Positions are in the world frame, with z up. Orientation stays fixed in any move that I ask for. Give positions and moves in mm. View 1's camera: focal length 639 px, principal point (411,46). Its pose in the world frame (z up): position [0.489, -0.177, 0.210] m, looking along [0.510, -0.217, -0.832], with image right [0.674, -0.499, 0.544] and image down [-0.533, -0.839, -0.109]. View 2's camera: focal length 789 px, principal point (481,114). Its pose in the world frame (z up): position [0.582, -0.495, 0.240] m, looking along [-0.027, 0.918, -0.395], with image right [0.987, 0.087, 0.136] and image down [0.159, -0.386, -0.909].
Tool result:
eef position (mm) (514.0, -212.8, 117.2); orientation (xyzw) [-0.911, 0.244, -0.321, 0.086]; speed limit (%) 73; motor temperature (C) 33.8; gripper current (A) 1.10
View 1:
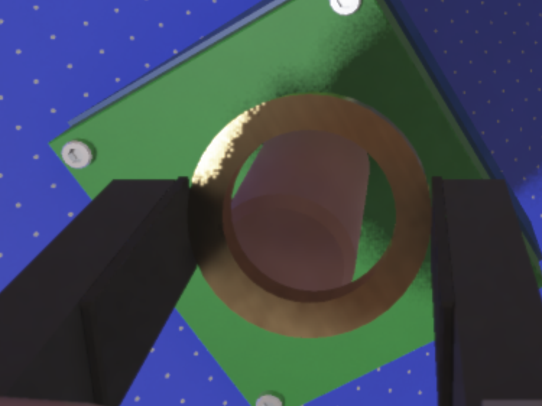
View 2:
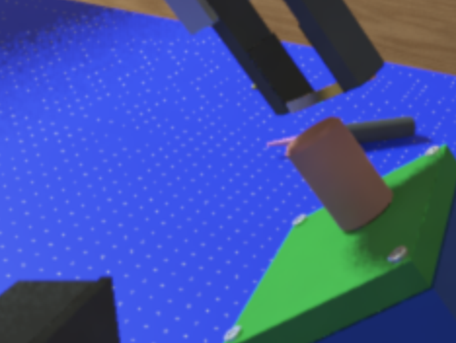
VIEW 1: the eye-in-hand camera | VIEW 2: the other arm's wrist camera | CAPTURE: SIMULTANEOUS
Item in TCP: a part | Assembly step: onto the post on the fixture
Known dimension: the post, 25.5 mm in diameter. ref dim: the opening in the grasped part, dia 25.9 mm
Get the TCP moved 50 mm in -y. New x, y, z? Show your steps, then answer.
Now at (514.0, -212.8, 117.2)
Move by (0.0, -50.0, 0.0)
x: 514.0 + 0.0 = 514.0
y: -212.8 - 50.0 = -262.8
z: 117.2 + 0.0 = 117.2
So: (514.0, -262.8, 117.2)
